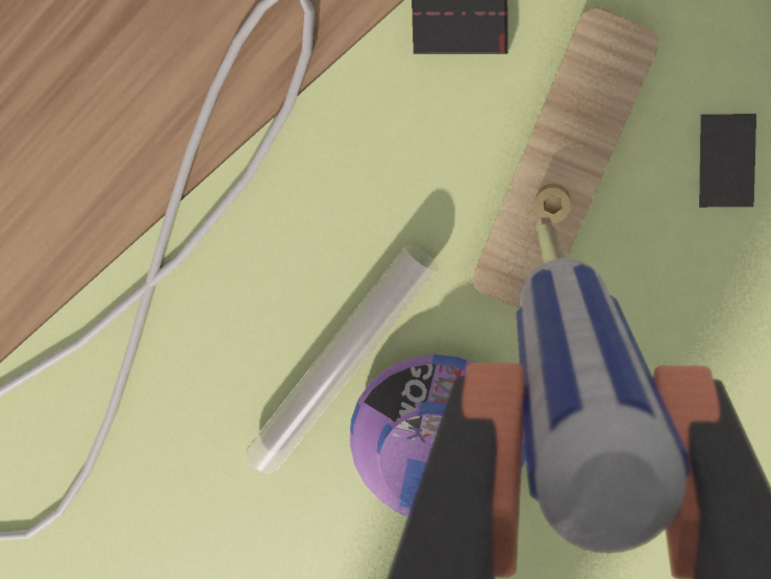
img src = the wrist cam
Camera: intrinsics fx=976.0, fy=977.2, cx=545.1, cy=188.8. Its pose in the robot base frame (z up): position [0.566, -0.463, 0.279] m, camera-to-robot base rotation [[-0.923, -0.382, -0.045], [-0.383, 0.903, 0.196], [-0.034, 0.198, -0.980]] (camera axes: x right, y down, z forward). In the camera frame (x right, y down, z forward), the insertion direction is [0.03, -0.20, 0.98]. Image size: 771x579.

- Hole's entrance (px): (552, 205)
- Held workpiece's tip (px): (544, 225)
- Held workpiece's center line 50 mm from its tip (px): (557, 272)
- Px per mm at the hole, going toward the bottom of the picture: 3.5
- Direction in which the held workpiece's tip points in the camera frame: [-0.05, -0.15, 0.99]
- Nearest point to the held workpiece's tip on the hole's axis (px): (549, 232)
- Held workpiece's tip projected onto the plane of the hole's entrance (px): (548, 199)
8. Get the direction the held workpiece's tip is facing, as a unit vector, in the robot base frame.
[0.06, 0.08, -1.00]
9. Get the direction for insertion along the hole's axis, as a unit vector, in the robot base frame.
[0.00, 0.00, -1.00]
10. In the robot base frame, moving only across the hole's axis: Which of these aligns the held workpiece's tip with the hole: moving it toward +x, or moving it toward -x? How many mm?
-x, 1.7 mm
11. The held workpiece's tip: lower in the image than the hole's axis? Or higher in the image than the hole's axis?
Higher
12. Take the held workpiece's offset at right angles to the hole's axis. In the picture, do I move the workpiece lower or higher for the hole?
Move it lower in the picture.
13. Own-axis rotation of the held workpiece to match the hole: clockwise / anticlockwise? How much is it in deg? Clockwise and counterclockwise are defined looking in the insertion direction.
Clockwise, 21.9°
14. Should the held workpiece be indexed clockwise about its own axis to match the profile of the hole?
Yes
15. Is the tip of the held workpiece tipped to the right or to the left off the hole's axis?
Left
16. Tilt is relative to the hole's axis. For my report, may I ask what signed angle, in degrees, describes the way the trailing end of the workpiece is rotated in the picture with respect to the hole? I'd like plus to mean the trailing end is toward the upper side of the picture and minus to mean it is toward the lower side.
+2.8°
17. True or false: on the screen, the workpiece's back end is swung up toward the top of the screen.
True
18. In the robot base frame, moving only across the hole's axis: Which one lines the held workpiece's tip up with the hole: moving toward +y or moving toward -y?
+y
